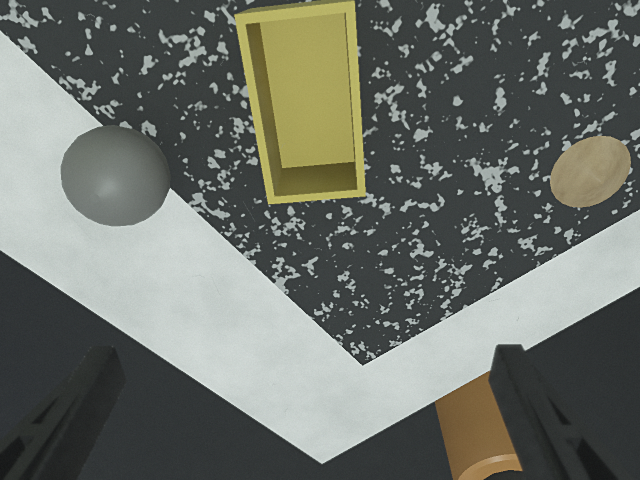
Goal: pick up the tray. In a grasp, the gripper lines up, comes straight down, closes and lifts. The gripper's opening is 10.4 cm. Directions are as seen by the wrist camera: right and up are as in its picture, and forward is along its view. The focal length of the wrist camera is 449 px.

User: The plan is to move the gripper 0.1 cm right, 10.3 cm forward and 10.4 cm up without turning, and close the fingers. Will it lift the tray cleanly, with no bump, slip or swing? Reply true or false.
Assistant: true

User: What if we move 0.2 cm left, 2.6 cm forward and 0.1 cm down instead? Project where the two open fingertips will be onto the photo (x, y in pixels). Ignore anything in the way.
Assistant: (148, 345) and (454, 343)

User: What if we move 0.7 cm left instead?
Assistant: (99, 364) and (467, 362)

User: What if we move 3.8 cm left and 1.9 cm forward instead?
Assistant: (32, 348) and (350, 346)

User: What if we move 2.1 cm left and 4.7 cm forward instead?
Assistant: (121, 330) and (388, 328)

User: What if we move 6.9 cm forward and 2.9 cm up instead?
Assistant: (191, 254) and (430, 251)

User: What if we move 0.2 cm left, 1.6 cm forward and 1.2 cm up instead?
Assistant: (137, 314) and (465, 311)

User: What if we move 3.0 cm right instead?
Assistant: (225, 364) and (598, 362)

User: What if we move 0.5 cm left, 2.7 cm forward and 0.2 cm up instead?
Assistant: (140, 337) and (444, 335)
